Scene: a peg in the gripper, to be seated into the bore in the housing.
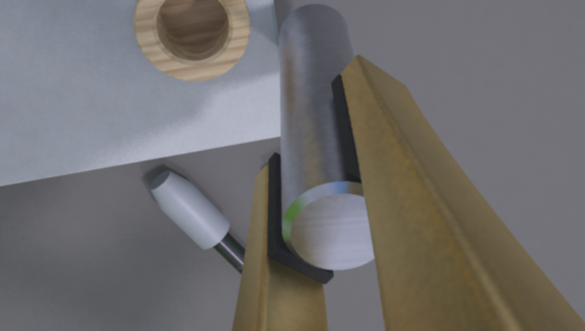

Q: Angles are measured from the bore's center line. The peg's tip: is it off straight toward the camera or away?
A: Toward, by 5°.
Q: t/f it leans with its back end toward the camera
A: false
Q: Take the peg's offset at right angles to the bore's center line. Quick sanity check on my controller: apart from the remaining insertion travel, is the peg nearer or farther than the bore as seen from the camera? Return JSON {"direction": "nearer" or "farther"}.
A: {"direction": "farther"}
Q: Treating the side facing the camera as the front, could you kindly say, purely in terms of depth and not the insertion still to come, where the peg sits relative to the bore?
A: Behind it
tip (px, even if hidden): [314, 35]
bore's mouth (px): [193, 27]
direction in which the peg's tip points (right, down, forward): [-0.02, -0.57, 0.82]
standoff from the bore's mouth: 2.6 mm
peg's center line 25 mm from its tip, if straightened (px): [335, 73]
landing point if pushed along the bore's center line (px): [312, 32]
